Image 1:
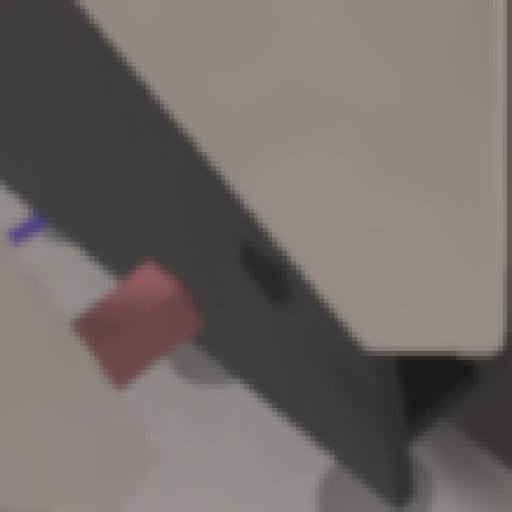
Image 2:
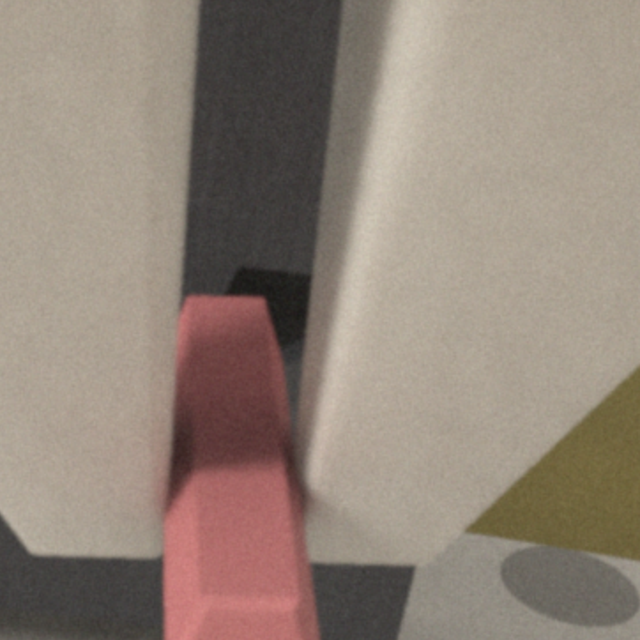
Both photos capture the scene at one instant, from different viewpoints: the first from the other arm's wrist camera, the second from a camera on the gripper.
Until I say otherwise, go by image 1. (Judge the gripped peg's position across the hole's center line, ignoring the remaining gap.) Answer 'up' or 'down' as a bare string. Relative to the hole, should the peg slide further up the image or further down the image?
down
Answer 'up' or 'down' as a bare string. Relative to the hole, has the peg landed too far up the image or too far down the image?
up
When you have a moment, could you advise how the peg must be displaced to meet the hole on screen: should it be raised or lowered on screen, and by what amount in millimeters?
Lowered, 4.0 mm
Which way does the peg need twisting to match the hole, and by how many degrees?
Clockwise, 6°
